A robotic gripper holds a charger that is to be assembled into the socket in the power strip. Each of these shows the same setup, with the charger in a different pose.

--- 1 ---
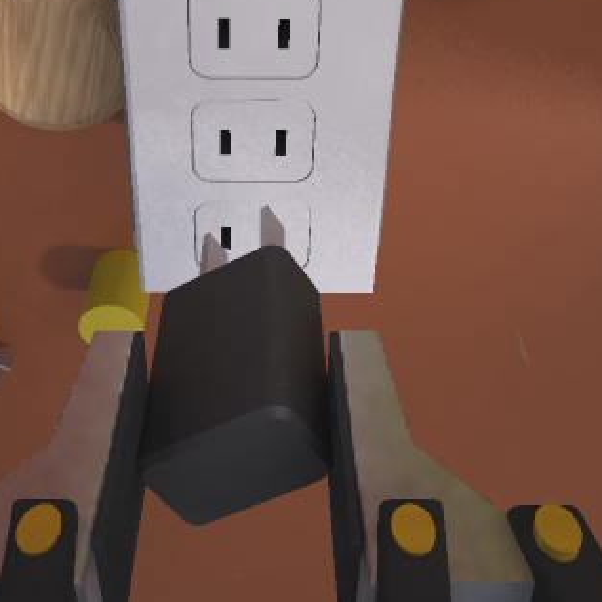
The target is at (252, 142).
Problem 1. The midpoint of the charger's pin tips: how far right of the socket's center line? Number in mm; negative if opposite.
-2
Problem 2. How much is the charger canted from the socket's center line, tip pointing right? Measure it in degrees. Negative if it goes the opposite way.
1
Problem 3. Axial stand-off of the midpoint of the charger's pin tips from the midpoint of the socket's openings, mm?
27 mm

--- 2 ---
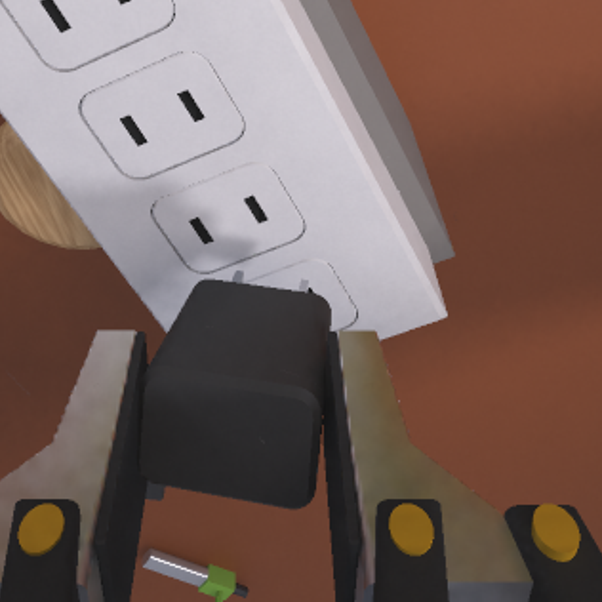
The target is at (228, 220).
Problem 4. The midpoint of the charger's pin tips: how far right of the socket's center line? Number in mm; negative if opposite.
9
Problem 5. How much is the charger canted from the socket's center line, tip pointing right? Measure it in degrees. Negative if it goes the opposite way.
9
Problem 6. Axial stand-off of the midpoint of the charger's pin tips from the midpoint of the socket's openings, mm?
12 mm

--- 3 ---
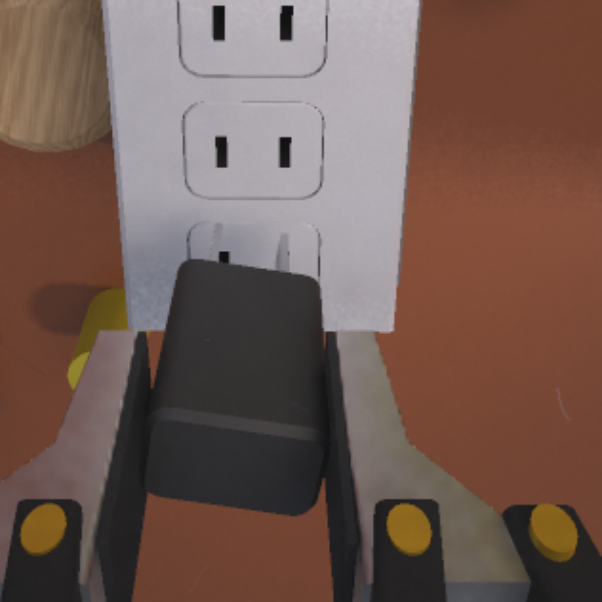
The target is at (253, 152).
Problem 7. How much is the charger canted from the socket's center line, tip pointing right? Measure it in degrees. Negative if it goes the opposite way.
1
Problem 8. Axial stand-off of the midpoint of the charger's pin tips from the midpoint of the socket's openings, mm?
10 mm

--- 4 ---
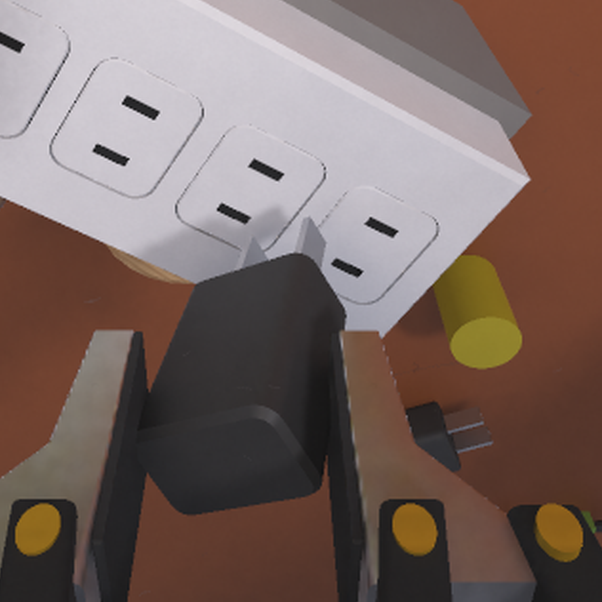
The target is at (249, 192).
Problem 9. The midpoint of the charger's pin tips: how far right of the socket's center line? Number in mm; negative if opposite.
7
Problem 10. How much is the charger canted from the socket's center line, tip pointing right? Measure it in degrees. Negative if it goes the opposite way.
13
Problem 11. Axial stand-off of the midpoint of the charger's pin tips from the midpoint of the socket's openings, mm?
9 mm
